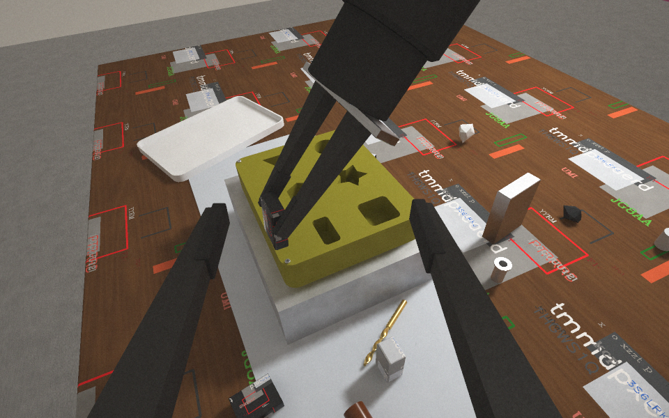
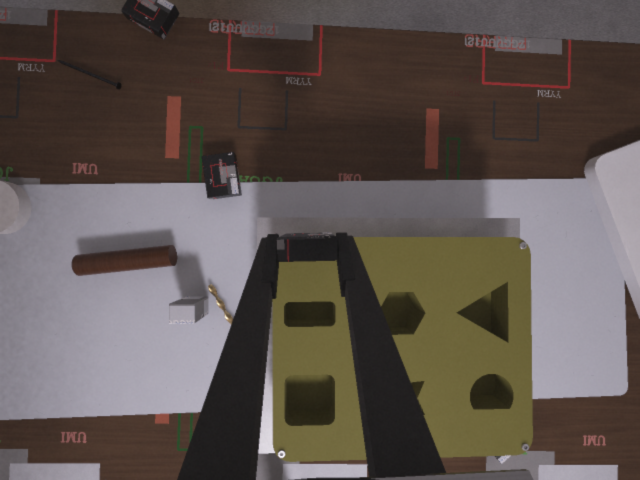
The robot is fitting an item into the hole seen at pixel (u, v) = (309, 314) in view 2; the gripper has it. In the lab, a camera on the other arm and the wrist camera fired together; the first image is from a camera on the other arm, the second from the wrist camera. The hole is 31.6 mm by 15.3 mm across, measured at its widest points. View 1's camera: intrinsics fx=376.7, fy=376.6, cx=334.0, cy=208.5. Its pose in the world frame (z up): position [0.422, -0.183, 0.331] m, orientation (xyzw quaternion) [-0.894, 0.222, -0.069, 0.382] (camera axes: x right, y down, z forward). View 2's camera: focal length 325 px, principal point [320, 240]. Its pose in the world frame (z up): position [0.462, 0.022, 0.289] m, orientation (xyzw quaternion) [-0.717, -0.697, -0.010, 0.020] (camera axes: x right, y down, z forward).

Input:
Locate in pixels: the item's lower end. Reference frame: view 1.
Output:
[276, 236]
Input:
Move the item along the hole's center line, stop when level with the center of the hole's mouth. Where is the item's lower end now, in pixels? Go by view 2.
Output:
[308, 243]
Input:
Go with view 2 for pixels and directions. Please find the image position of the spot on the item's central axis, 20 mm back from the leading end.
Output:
[307, 246]
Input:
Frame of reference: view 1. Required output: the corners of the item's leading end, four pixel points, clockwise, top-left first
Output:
[263, 227], [277, 223], [289, 246], [275, 250]
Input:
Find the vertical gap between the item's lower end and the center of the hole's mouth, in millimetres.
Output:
15
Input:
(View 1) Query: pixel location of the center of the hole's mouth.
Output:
[326, 230]
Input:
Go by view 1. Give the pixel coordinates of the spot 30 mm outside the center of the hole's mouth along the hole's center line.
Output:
[323, 205]
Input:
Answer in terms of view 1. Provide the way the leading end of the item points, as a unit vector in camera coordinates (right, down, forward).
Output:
[-0.04, 0.72, 0.69]
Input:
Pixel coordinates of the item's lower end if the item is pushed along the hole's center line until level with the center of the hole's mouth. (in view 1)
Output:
[279, 248]
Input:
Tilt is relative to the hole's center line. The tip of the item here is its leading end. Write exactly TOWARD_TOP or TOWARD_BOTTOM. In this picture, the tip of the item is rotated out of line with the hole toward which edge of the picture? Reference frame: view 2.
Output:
TOWARD_TOP
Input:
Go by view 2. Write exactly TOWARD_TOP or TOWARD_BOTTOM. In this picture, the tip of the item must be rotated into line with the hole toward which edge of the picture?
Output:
TOWARD_BOTTOM
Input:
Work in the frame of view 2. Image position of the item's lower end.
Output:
[308, 243]
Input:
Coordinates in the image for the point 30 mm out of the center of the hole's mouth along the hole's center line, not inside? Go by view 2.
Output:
[310, 326]
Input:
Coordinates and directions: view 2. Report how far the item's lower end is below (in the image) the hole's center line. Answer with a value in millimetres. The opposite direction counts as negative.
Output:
-43
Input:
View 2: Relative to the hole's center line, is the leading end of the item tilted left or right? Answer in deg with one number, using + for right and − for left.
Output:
1.4
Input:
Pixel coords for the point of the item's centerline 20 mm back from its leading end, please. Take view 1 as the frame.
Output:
[274, 219]
